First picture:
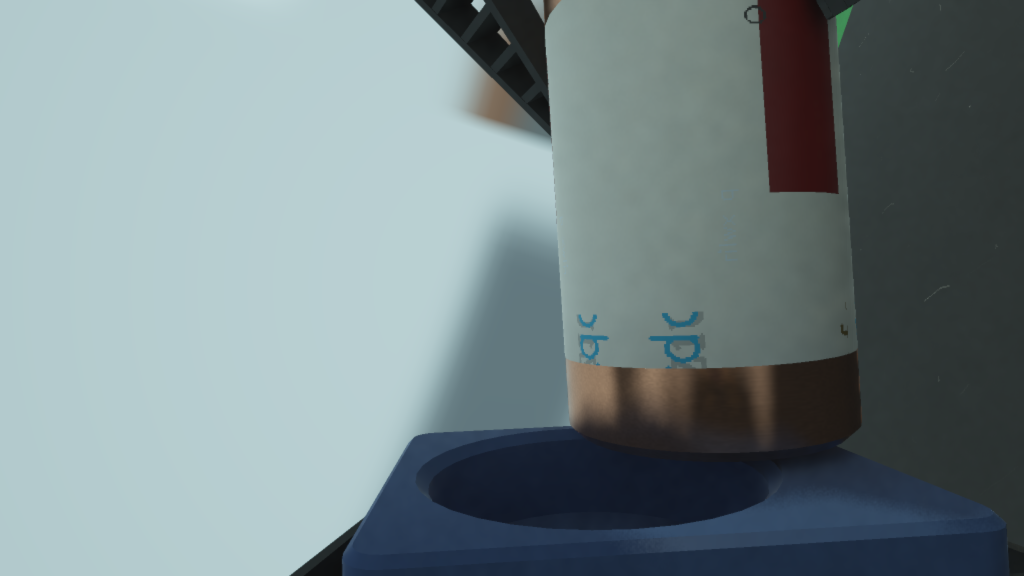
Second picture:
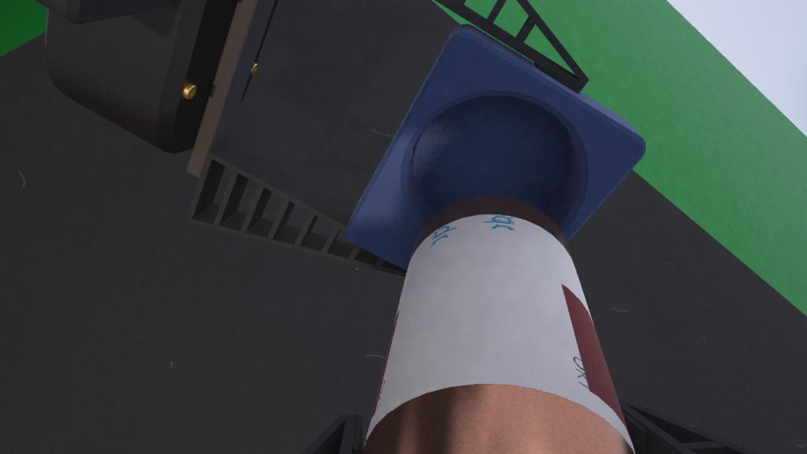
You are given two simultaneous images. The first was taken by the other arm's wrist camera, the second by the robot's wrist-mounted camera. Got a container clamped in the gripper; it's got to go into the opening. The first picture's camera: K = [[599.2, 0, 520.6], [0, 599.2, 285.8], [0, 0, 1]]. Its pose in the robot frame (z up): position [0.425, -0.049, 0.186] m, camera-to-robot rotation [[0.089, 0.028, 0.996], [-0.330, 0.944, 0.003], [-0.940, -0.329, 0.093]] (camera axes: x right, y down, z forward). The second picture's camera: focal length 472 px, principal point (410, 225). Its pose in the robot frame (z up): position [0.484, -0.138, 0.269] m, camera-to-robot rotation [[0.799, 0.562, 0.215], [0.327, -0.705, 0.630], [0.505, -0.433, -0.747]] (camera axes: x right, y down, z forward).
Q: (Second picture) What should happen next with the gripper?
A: Move the container 2.5 mm to the right and 29.9 mm nearer to the camera. Then push it straight in.

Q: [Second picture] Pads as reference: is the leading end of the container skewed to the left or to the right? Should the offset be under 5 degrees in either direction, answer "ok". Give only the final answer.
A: right
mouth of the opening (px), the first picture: (592, 464)
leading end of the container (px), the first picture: (706, 425)
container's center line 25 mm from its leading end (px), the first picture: (698, 300)
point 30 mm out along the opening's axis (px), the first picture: (585, 290)
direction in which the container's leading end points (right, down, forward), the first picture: [0.06, 1.00, -0.01]
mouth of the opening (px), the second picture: (491, 183)
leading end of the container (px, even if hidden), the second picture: (488, 264)
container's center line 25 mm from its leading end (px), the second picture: (489, 308)
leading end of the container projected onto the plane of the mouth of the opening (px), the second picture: (488, 260)
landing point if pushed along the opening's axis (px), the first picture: (706, 437)
